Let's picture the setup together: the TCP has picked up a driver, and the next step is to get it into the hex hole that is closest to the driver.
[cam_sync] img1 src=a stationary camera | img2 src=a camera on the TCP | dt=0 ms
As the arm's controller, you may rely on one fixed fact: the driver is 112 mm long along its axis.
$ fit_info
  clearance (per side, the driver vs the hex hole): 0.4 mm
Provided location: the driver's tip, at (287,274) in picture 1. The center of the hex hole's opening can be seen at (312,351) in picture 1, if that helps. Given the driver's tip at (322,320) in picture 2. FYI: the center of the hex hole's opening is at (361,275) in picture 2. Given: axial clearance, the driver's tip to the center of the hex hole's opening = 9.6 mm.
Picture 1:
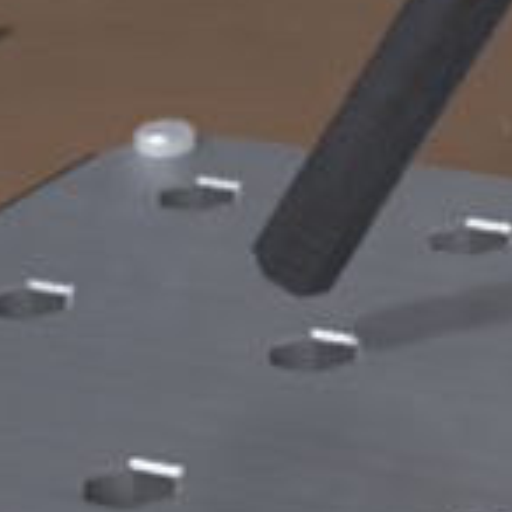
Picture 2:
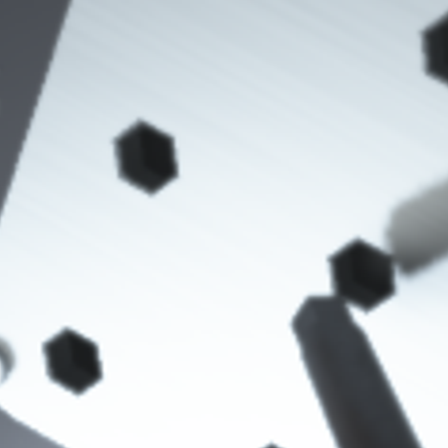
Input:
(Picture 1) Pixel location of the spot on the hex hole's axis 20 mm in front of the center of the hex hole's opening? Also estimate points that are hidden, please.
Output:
(303,159)

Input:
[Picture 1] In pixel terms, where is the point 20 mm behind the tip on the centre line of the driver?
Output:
(389,112)

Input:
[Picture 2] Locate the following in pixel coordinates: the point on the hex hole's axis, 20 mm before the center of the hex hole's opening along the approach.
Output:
(299,317)

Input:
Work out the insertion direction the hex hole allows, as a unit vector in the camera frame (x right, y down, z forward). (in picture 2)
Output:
[0.29, -0.28, 0.92]

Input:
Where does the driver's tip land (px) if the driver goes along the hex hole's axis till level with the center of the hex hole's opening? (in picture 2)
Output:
(351,301)

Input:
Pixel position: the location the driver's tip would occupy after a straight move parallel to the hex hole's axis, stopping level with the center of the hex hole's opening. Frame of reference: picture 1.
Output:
(292,366)

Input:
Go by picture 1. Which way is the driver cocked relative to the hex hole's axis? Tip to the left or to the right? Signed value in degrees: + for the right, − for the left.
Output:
-31

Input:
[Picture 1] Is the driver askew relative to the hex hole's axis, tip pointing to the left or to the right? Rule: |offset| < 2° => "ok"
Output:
Left

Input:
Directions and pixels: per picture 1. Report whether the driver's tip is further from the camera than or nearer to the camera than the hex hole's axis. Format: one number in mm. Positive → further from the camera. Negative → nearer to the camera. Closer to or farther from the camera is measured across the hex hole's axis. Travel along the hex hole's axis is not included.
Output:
-3.4

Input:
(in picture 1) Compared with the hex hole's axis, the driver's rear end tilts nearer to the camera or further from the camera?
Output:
Nearer

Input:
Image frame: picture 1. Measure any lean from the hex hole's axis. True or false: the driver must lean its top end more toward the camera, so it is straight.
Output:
False

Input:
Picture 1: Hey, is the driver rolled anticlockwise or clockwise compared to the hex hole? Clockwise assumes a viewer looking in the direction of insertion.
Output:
Anticlockwise

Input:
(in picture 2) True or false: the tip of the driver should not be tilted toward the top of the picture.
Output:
True

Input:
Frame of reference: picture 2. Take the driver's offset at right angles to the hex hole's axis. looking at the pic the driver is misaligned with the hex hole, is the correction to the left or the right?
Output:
to the right

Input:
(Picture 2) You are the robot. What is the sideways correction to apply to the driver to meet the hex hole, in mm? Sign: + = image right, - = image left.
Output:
+1.6 mm

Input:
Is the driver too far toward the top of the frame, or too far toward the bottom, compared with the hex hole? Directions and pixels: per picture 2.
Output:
Too far toward the bottom
